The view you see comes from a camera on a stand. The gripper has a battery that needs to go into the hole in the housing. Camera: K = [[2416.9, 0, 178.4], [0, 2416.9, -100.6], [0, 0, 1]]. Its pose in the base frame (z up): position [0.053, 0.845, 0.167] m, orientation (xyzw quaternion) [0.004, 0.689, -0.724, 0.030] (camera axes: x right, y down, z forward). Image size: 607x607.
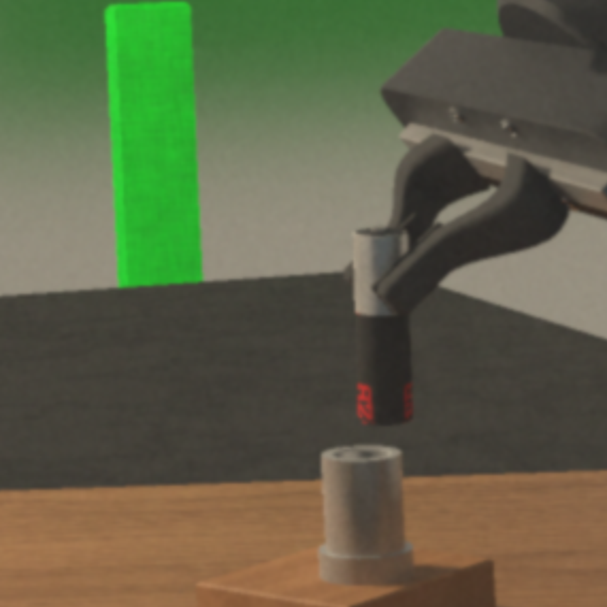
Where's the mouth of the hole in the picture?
(361, 453)

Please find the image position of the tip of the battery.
(386, 419)

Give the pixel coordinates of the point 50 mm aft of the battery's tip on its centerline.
(380, 231)

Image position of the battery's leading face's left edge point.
(359, 420)

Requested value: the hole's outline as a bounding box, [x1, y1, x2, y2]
[333, 448, 389, 458]

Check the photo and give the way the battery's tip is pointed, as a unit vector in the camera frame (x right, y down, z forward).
[0.03, 1.00, 0.02]

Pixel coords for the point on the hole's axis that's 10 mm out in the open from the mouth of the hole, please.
(359, 415)

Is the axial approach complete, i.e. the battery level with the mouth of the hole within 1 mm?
no

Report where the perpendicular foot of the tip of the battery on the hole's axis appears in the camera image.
(359, 414)

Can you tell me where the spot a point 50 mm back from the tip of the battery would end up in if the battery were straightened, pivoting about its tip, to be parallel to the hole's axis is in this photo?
(376, 229)

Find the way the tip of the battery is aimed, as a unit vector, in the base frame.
[0.02, -0.07, -1.00]

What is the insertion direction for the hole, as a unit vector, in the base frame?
[0.00, 0.00, -1.00]

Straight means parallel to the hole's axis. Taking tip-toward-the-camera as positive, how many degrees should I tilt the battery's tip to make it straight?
4 degrees

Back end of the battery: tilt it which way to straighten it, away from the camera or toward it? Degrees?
Away from the camera, 4°

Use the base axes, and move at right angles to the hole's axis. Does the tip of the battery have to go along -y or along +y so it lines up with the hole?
-y

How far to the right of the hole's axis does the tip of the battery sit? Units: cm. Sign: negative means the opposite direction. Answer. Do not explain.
0.71

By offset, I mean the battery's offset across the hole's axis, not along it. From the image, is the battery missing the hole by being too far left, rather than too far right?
No

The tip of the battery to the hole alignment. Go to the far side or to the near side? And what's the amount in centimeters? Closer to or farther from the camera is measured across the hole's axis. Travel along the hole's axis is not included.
Can't tell exactly from this view: somewhere between 0.20 cm to the far side and 1.60 cm to the far side. A closer look or another angle would help.

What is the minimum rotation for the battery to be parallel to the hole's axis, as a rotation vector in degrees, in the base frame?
[4, 1, 0]

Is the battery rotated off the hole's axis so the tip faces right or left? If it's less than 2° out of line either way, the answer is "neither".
neither

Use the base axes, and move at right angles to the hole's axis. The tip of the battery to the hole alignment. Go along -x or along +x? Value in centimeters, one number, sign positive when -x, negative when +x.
-0.68
